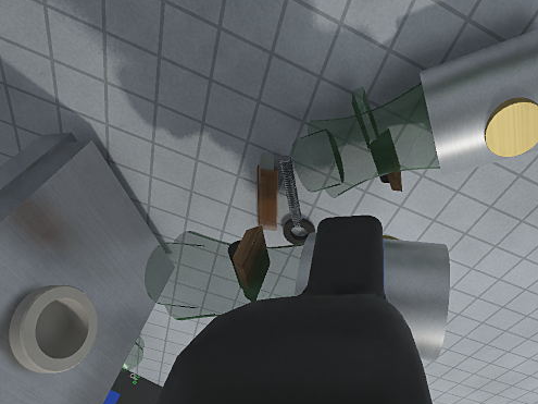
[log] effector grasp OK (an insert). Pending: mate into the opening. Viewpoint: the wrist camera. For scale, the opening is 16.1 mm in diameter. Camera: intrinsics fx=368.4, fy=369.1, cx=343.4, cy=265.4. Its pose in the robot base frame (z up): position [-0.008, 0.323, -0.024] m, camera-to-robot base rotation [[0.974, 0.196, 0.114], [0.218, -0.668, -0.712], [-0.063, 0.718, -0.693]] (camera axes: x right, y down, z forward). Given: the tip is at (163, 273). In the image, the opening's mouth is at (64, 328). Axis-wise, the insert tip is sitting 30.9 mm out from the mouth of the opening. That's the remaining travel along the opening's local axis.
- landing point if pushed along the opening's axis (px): (55, 277)

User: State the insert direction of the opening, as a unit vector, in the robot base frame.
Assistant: [-0.94, -0.34, 0.00]

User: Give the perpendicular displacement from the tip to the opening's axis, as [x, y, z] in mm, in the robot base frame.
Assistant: [3.7, -10.1, 8.4]
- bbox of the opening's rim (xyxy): [35, 297, 88, 358]
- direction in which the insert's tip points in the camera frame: [-0.99, -0.09, 0.11]

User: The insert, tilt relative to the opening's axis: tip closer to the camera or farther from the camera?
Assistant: closer

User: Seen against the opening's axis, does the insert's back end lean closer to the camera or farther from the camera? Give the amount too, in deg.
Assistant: farther, 2.1 degrees

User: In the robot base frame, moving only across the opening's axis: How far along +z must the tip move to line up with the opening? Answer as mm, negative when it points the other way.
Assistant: +8
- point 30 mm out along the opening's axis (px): (167, 325)

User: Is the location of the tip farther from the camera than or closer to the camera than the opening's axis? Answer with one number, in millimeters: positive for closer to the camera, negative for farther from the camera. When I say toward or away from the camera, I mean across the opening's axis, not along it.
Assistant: +3

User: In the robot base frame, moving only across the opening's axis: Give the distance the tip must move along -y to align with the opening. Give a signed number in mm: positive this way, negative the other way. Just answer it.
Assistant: +10
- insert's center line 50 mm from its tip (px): (361, 293)
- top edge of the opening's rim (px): (64, 297)

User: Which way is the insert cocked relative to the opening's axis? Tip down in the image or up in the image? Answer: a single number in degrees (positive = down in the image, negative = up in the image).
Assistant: -7.8

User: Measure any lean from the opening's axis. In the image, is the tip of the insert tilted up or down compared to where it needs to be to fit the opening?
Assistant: up
